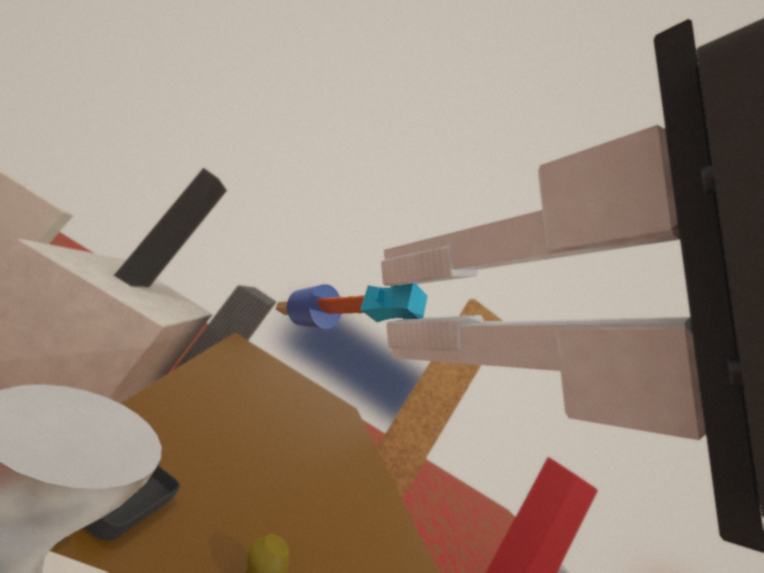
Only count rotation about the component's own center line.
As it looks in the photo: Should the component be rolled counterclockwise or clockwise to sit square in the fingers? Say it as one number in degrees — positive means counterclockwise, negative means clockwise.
+30

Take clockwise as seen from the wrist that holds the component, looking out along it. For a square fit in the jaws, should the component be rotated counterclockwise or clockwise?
Counterclockwise

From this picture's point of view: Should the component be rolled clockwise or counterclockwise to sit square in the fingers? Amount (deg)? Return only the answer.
30° counterclockwise
